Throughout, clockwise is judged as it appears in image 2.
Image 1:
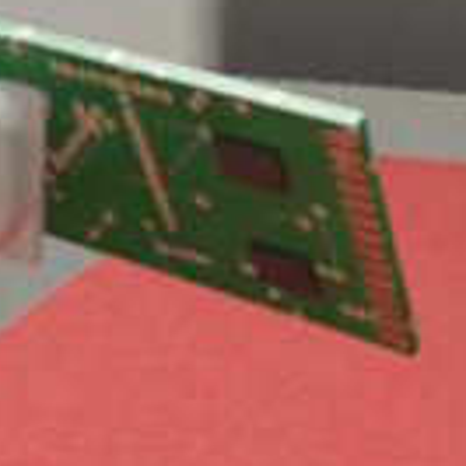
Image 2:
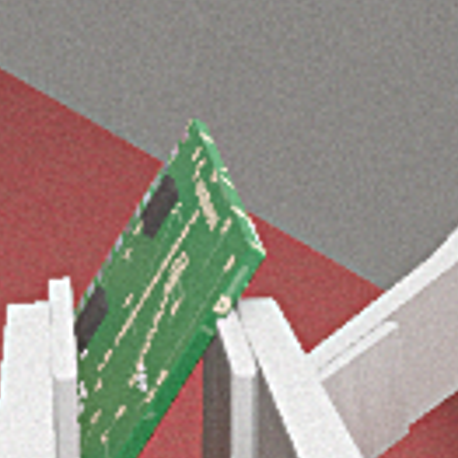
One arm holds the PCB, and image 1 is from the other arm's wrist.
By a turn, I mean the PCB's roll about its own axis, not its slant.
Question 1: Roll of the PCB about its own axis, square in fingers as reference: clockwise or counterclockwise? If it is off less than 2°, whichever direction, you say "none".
Clockwise
